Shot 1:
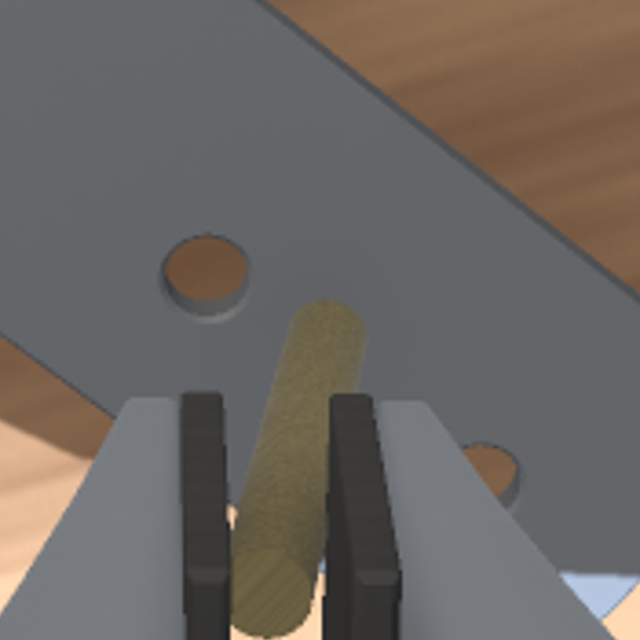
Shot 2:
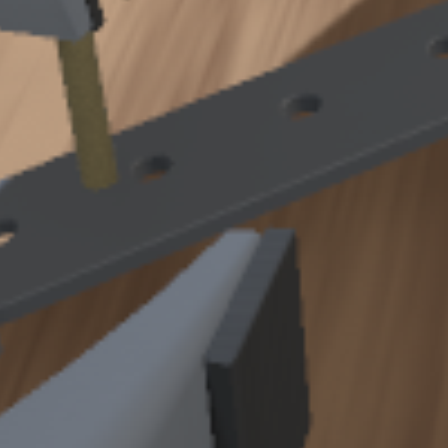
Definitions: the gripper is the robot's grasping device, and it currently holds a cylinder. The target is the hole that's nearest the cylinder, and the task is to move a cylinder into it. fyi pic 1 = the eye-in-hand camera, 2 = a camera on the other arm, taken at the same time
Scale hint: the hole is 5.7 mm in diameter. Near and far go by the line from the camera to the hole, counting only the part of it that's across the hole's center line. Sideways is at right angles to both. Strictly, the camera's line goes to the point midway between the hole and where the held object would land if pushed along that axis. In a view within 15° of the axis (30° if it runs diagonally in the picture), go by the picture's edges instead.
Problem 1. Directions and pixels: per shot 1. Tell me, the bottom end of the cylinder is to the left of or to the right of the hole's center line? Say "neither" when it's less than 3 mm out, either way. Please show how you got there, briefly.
Tip at (327, 337), hole at (206, 279)
Gap along the axis ≈ 3.2 mm
Pushed straight in, it lands at (324, 318)
Its miss has a component of 113.6 px right
Scale that way ≈ 14.79 px/mm
Offset = 113.6 / 14.79 = 7.7 mm
Answer: Right

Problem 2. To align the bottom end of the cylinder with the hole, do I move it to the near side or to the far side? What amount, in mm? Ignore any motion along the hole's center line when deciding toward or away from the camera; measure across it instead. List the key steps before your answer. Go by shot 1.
Shot 1: tip at (327, 337), hole at (206, 279)
Shot 2: tip at (100, 179), hole at (150, 167)
Let g be the gap along the axis, d the offset away from shot 1's camera, and s the offset to the right in shot 1
s ≈ 7.7 mm
In shot 1 it looks 4.2 mm out along the axis: 0.38 g + 0.92 d - 0.05 s = 4.2
In shot 2 it looks 0.3 mm out along the axis: 0.83 g + 0.33 d - 0.46 s = 0.3
Solving: g = 3.2 mm, d = 3.7 mm
Answer: Near side, 3.7 mm

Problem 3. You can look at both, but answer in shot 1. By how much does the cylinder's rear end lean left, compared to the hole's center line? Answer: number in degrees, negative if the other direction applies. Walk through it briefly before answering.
Tip at (327, 337)
30 mm back along its center line: (277, 540)
If it were straight, that would be at (356, 549)
The difference has a component of 78.0 px left
At about 17.67 px/mm, that's 78.0 / 17.67 = 4.4 mm
Its rear end leans asin(4.4 / 30) = 8° that way, so its tip points right
Answer: 8

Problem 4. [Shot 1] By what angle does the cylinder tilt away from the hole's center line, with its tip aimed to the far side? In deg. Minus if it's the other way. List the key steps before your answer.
If it were straight, the cylinder would be seen about 24° from end-on
It's seen about 23° from end-on
Its rear end leans 24 - 23 = 1° to the near side, so its tip points to the far side
Answer: 1

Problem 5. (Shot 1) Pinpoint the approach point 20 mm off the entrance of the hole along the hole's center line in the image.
(211, 404)

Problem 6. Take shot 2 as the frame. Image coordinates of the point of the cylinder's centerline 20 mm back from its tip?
(77, 53)

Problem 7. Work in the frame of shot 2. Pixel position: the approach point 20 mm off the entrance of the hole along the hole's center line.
(116, 53)

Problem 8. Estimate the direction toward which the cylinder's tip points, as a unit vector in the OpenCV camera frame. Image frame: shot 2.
[0.02, 0.90, 0.43]

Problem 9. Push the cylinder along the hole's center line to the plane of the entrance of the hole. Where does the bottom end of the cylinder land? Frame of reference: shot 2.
(105, 197)

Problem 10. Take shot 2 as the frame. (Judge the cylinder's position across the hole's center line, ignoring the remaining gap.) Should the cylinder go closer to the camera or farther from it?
Farther

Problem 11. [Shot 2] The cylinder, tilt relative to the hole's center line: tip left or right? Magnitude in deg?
Left, 6°

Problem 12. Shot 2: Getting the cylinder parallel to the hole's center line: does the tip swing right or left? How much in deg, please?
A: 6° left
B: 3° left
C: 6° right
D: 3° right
C
